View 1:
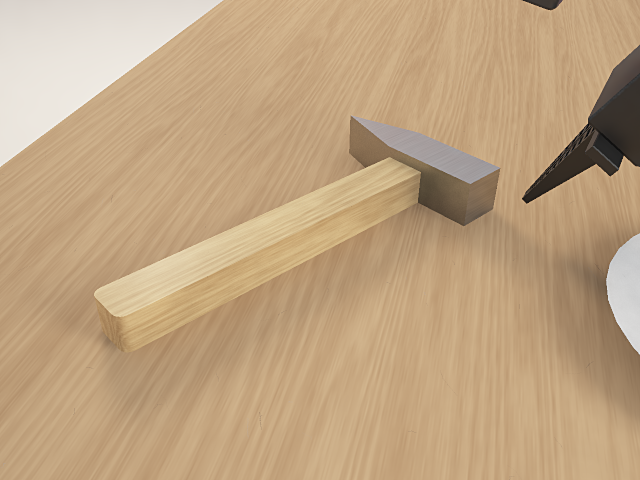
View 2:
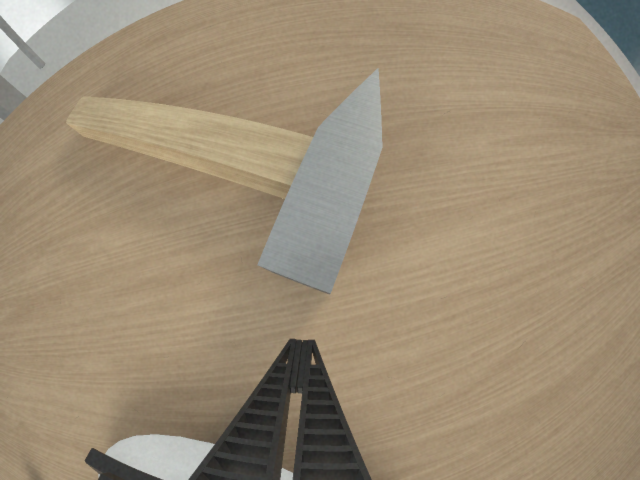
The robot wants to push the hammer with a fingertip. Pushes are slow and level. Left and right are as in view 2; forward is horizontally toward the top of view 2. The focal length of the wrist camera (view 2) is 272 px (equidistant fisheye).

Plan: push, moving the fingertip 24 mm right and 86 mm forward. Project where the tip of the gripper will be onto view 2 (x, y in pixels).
(353, 156)

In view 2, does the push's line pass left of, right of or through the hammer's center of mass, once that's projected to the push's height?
Right of it

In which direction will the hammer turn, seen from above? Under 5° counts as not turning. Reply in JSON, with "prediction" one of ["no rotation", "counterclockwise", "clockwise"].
{"prediction": "counterclockwise"}

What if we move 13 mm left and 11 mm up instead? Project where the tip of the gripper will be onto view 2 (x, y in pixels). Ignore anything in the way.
(267, 346)

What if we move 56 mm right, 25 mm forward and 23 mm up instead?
(450, 279)

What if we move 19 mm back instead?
(302, 385)
